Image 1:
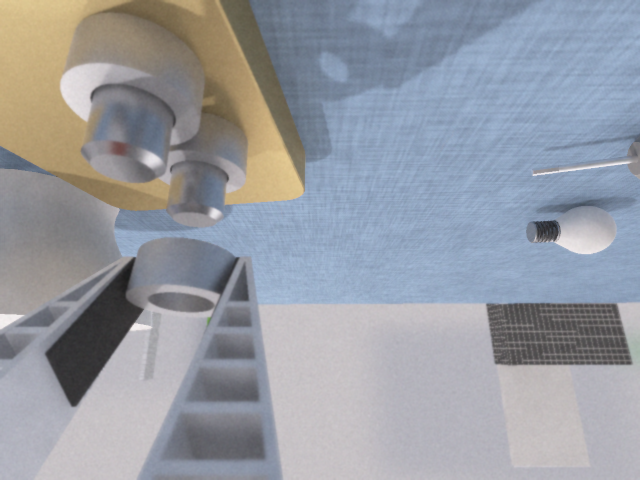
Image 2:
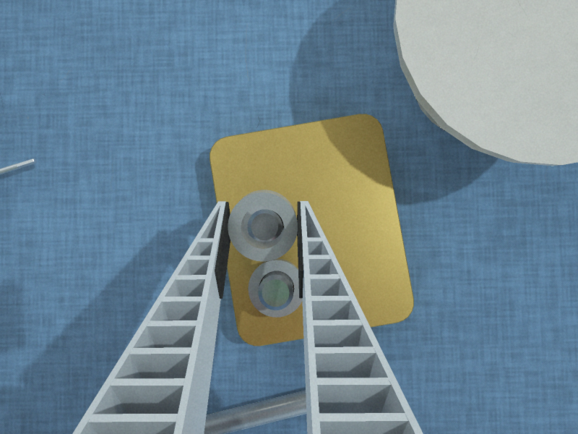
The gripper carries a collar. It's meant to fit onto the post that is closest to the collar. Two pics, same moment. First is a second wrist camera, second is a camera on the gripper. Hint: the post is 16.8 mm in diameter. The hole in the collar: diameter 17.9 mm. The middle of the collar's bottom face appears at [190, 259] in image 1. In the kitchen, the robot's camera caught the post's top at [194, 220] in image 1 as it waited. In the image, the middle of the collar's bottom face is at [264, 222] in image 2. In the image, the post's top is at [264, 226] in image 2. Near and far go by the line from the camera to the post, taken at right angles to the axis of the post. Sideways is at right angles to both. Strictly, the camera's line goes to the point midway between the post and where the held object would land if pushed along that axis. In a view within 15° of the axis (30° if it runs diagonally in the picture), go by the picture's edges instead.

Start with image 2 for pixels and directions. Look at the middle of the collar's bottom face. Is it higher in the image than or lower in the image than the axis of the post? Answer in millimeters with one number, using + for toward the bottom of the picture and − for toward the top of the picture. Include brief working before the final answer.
Leading end at [264, 222], post at [264, 226]
Gap along the axis ≈ 12.1 mm
Pushed straight on, it lands at [265, 222]
Its miss has a component of 3.9 px toward the top of the picture
Scale that way ≈ 2.12 px/mm
Offset = 3.9 / 2.12 = 1.8 mm
Answer: -1.8
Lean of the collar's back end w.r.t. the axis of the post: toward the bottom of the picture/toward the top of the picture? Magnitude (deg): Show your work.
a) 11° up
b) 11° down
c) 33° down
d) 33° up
Leading end at [264, 222]
10 mm back along its center line: [263, 225]
If it were straight, that would be at [263, 221]
The difference has a component of 4.5 px toward the bottom of the picture
At about 2.39 px/mm, that's 4.5 / 2.39 = 1.9 mm
Its back end leans asin(1.9 / 10) = 11° that way, so its leading end points toward the top of the picture
Answer: b
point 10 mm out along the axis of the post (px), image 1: [191, 251]
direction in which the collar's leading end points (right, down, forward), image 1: [0.00, -0.88, 0.48]
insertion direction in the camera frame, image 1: [0.00, -0.95, 0.31]
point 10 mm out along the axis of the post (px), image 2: [263, 226]
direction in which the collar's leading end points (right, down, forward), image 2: [0.00, -0.14, 0.99]
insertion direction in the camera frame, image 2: [0.01, 0.05, 1.00]
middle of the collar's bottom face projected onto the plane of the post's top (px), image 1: [195, 222]
